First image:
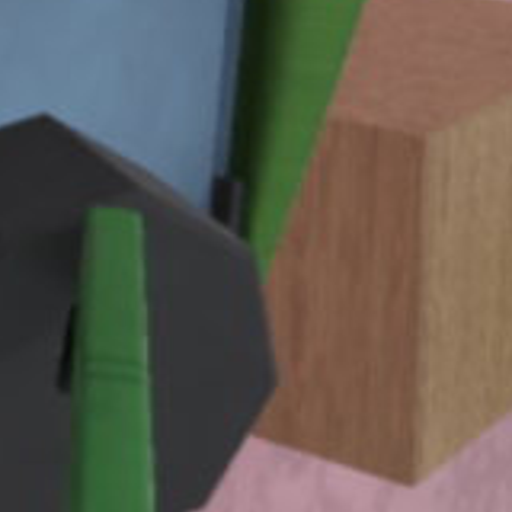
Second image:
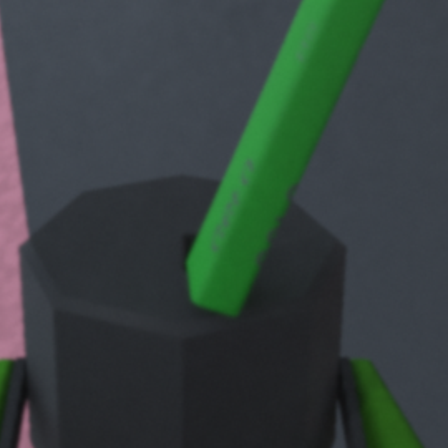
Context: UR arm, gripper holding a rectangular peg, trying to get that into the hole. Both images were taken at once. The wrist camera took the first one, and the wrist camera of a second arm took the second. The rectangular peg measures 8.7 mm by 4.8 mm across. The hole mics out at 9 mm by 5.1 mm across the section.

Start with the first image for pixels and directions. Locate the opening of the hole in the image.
[88, 348]

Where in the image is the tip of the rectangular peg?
[109, 255]

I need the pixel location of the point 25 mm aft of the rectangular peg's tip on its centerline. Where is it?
[108, 356]

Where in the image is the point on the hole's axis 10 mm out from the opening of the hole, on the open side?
[129, 391]

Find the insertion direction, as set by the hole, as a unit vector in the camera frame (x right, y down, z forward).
[-0.37, -0.21, 0.90]

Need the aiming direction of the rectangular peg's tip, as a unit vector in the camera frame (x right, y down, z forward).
[0.00, -0.18, 0.98]

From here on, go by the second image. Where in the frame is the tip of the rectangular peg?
[211, 287]

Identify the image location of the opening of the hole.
[207, 251]

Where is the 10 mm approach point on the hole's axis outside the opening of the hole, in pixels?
[208, 166]

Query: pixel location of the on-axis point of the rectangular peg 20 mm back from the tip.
[292, 109]

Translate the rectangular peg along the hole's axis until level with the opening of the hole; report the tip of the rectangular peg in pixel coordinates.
[211, 296]

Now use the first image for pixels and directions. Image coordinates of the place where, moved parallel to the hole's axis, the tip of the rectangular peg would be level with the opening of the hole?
[104, 251]

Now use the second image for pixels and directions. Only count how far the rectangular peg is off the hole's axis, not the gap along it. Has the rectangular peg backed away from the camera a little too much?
No

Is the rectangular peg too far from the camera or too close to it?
Too close to the camera, by 9 mm.

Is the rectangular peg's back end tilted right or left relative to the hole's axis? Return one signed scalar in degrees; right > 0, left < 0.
22

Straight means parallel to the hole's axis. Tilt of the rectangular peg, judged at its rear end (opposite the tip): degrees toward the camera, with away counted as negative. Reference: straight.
-2°

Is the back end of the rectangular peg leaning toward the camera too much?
No

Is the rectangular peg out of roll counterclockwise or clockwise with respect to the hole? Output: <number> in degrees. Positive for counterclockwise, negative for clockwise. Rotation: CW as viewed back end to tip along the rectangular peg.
3

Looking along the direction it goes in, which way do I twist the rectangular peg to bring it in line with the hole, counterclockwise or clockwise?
Twist it 3° clockwise.

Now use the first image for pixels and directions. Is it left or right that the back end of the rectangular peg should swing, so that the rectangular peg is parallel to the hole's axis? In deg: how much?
22 degrees right

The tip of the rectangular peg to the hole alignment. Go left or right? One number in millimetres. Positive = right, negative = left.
-2

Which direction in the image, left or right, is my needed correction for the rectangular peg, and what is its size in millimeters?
Left, 2 mm
